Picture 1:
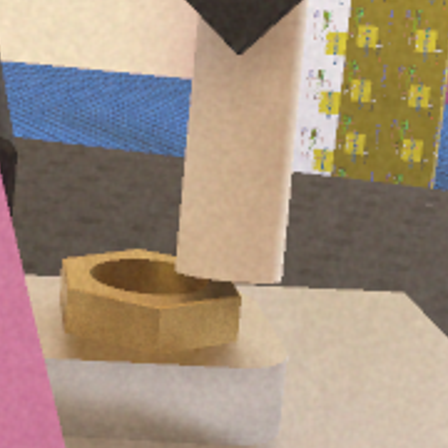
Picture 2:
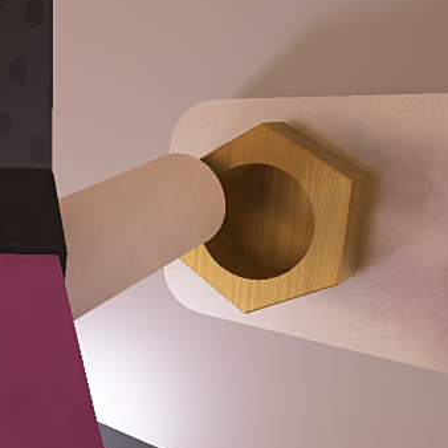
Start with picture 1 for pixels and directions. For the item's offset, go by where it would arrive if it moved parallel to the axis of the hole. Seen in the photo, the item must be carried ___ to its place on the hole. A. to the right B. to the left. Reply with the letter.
B
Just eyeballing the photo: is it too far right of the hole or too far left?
It's too far right.
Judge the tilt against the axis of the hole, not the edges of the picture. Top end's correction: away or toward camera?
toward
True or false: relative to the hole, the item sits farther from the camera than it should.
False
